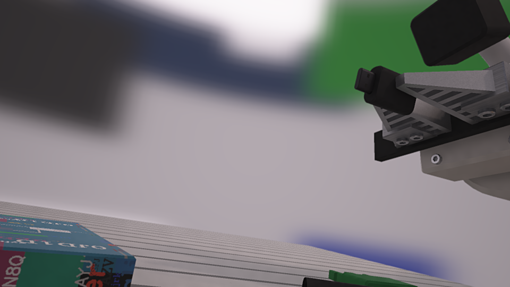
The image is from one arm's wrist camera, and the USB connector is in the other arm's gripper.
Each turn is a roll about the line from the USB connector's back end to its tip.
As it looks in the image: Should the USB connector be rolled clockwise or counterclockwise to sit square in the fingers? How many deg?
counterclockwise, 19.3 degrees
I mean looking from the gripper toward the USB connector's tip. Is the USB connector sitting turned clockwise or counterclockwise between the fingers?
counterclockwise
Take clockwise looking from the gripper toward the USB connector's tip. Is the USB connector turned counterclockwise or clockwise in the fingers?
counterclockwise
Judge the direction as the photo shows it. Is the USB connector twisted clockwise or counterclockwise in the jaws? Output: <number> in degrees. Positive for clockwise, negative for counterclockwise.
19.3
